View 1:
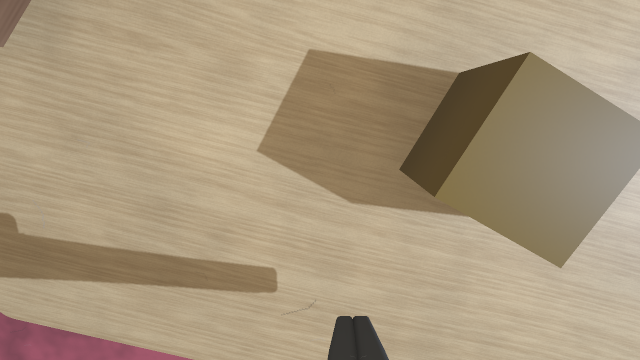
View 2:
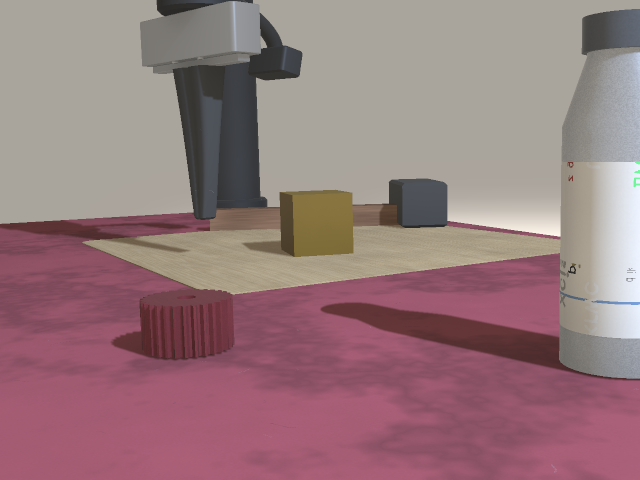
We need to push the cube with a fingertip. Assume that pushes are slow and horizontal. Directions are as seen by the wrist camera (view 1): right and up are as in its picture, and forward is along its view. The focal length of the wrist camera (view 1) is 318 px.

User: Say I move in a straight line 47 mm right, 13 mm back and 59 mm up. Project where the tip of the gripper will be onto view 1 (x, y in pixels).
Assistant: (482, 186)

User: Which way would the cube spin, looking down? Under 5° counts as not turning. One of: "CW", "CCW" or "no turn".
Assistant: no turn

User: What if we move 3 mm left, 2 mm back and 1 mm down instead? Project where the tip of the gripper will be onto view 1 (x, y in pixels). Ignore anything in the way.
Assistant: (345, 332)

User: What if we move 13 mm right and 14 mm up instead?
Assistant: (383, 294)

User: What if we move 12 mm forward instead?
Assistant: (349, 315)
